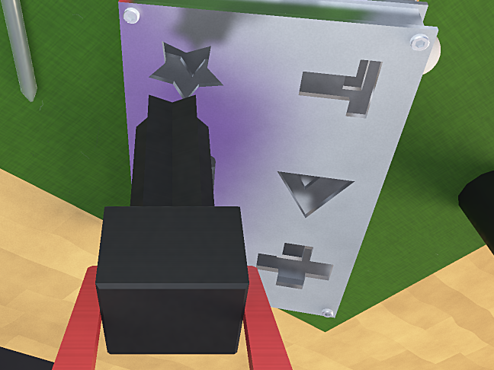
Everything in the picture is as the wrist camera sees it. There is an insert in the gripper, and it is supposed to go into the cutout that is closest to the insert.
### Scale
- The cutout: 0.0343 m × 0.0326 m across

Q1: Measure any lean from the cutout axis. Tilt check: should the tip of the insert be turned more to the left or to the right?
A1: right

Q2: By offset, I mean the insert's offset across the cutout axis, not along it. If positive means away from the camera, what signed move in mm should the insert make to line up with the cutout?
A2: +1.2 mm

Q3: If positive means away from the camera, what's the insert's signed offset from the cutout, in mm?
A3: -1.2 mm

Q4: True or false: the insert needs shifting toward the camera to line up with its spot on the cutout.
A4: False
